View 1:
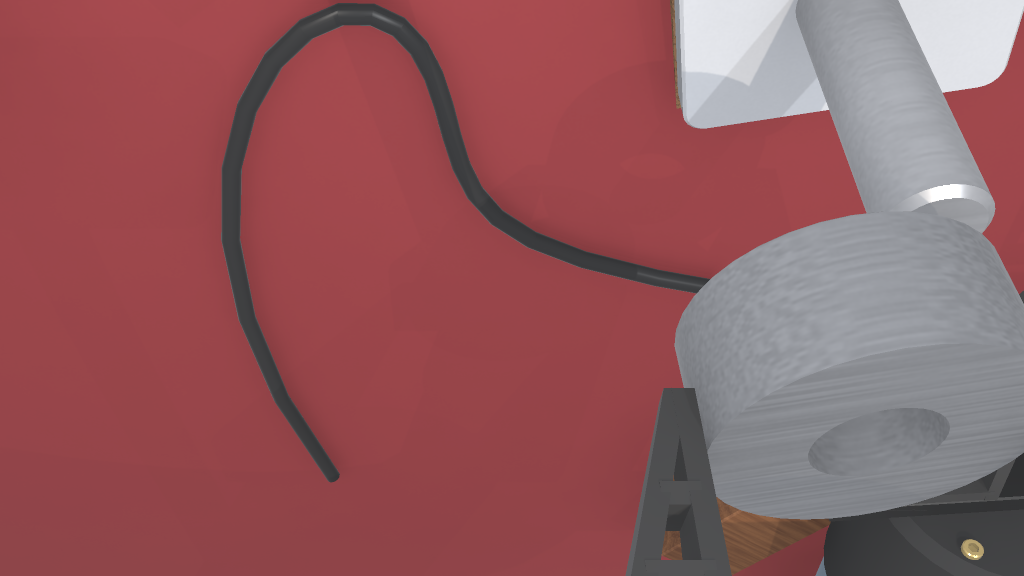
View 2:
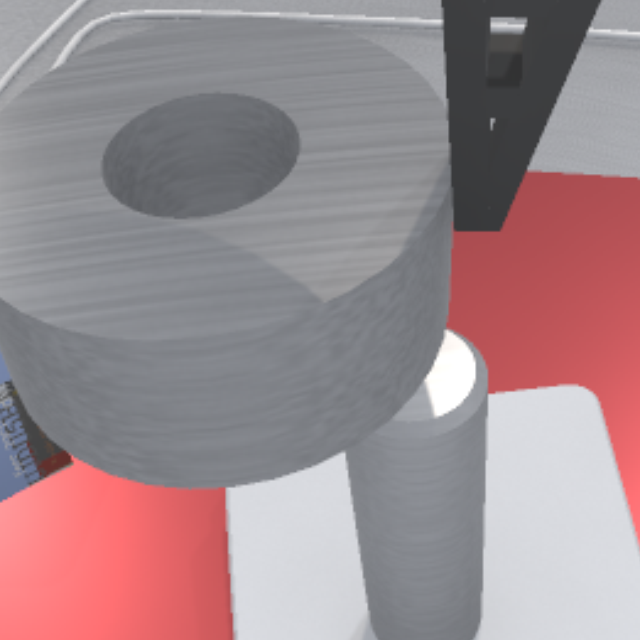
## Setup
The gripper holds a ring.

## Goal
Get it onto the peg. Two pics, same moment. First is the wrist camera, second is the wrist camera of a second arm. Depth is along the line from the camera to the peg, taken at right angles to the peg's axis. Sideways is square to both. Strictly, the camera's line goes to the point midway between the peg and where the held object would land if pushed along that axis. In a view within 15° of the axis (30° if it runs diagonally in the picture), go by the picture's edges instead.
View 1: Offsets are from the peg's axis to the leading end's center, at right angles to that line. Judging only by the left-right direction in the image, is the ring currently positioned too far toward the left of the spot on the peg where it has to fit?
Yes
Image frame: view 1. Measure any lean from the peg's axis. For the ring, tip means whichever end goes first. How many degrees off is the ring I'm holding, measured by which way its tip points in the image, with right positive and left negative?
-2.1°
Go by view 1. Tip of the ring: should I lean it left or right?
Right.
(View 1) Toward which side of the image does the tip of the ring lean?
Left
